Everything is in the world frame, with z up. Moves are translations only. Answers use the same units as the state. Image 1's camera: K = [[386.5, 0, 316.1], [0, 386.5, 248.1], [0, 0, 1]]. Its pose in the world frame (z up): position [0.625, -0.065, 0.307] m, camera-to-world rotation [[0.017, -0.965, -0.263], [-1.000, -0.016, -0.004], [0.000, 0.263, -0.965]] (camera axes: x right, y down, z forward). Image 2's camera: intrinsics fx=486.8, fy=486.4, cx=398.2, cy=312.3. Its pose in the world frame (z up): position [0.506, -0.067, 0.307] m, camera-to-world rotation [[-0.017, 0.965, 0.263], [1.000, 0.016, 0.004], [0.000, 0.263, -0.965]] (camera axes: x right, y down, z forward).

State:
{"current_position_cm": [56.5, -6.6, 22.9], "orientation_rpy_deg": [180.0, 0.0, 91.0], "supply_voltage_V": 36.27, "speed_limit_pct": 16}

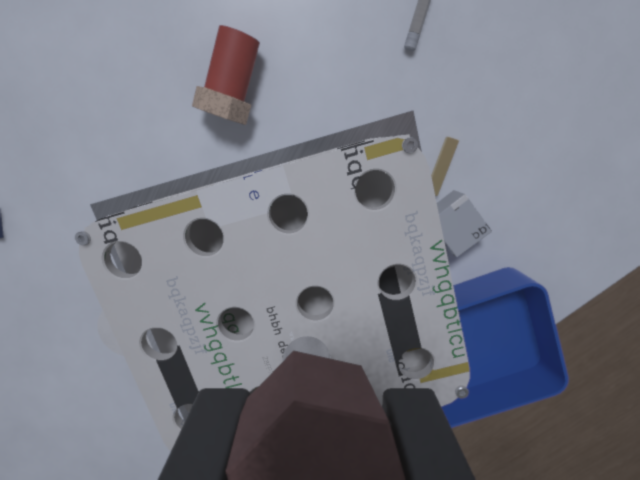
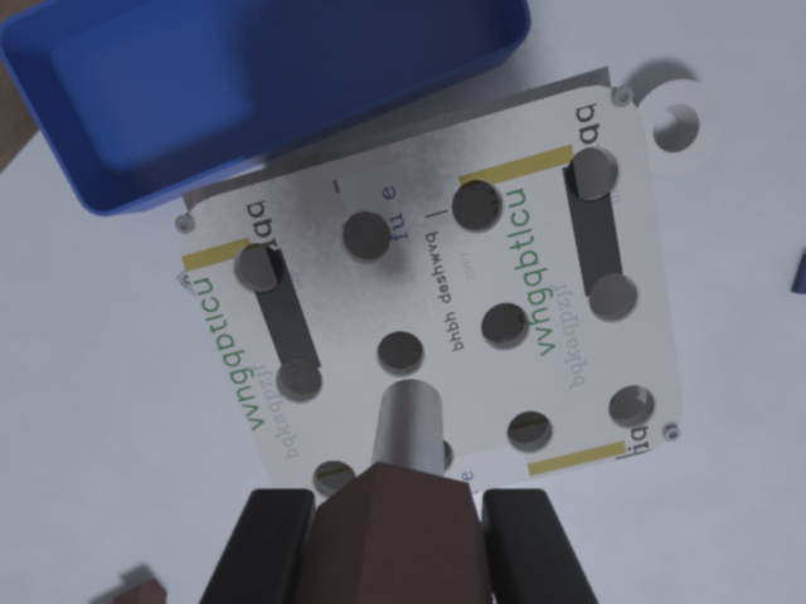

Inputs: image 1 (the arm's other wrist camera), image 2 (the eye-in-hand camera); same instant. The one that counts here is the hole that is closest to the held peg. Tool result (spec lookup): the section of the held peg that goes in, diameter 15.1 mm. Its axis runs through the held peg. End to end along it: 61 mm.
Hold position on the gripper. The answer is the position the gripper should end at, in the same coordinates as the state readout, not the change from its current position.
[56.5, -6.6, 22.9]
